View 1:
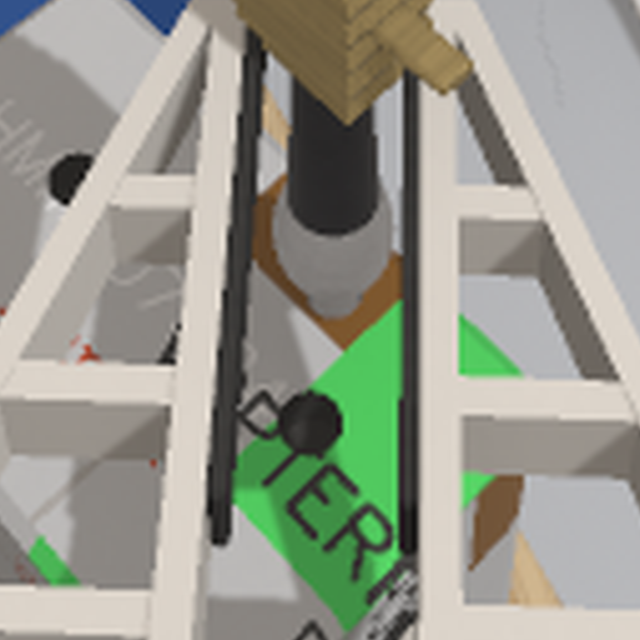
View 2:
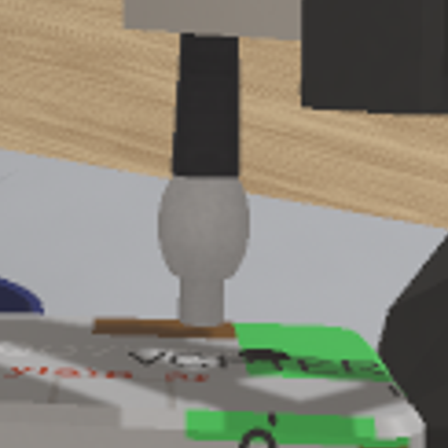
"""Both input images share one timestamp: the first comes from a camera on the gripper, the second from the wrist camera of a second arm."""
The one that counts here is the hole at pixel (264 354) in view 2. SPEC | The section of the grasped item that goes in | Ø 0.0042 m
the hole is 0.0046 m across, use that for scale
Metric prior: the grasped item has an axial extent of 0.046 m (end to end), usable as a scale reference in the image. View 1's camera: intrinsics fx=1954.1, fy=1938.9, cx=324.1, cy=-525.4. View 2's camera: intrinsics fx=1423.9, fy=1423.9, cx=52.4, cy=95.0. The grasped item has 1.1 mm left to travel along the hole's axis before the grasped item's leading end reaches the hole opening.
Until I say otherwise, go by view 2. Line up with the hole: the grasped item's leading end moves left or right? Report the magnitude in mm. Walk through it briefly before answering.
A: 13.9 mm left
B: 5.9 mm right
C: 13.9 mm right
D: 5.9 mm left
Leading end at x=200, y=321, hole at x=264, y=354
Gap along the axis ≈ 1.1 mm
Pushed straight in, it lands at x=200, y=332
Its miss has a component of 64.6 px left
Scale that way ≈ 10.96 px/mm
Offset = 64.6 / 10.96 = 5.9 mm
So: B
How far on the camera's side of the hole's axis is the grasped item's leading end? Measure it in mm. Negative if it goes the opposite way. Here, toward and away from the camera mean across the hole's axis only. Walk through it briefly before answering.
View 2: leading end at x=200, y=321, hole at x=264, y=354
View 1: leading end at x=334, y=292, hole at x=310, y=423
Let g be the gap along the axis, d the offset away from view 2's camera, and s the offset to the right in view 2
s ≈ -5.9 mm
In view 2 it looks 2.7 mm out along the axis: 0.97 g + 0.24 d + 0.01 s = 2.7
In view 1 it looks 2.1 mm across the axis (right is positive): 0.79 d + 0.62 s = 2.1
Solving: g = 1.0 mm, d = 7.3 mm
So: -7.3
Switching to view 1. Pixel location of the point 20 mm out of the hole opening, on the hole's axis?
x=306, y=284
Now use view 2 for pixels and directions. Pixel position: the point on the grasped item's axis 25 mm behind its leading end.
x=209, y=58
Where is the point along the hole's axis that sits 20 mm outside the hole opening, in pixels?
x=272, y=131
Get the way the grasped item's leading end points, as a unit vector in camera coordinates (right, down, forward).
[-0.03, 1.00, 0.06]
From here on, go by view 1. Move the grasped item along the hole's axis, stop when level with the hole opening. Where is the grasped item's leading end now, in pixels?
x=334, y=299
